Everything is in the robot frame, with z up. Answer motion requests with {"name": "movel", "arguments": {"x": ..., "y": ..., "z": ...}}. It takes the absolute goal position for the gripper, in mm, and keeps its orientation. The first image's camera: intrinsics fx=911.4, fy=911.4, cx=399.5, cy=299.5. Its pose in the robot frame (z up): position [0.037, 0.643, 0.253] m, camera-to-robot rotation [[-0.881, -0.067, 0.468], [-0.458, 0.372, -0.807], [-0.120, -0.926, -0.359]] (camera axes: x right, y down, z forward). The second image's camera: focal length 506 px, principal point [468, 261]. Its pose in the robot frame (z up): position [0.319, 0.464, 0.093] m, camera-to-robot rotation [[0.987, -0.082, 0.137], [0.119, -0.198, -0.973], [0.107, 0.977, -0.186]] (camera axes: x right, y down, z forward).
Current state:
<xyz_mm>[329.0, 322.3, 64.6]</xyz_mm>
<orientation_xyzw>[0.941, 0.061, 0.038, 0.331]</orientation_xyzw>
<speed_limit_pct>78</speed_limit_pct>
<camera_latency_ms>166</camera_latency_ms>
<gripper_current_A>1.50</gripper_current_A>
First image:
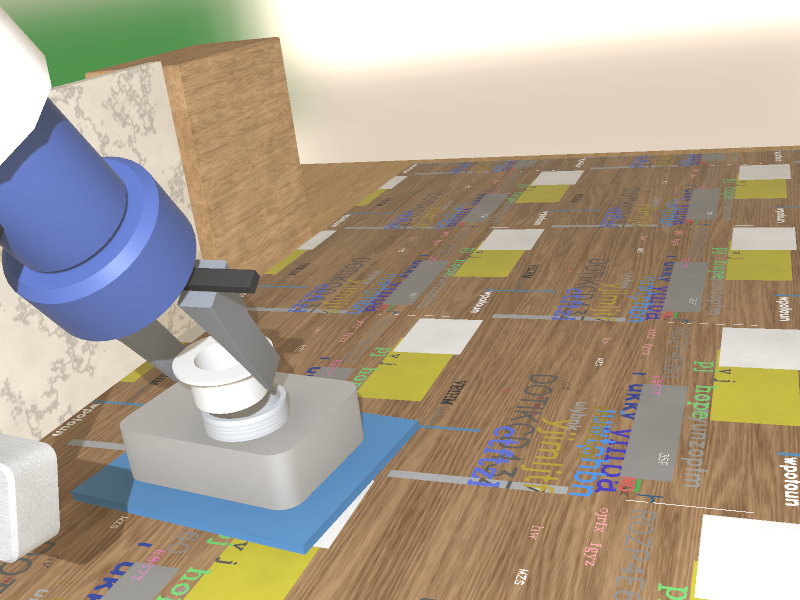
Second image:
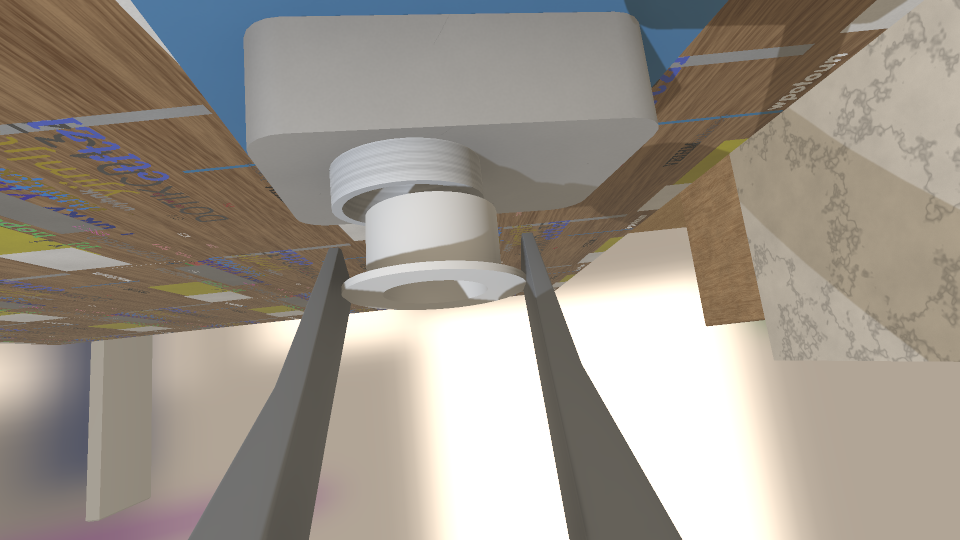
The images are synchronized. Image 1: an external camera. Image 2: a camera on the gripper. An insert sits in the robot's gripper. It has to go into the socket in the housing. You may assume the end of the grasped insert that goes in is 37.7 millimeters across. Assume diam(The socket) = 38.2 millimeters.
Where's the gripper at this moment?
[329.0, 322.3, 64.6]
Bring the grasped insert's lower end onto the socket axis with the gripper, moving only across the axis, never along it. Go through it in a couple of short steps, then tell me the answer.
Now at [329.0, 322.3, 64.6]
Move by [-6.0, -0.9, 0.0]
x: 329.0 - 6.0 = 323.0
y: 322.3 - 0.9 = 321.4
z: 64.6 + 0.0 = 64.6
Final answer: {"name": "movel", "arguments": {"x": 323.0, "y": 321.4, "z": 64.6}}
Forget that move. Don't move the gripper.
{"name": "movel", "arguments": {"x": 329.0, "y": 322.3, "z": 64.6}}
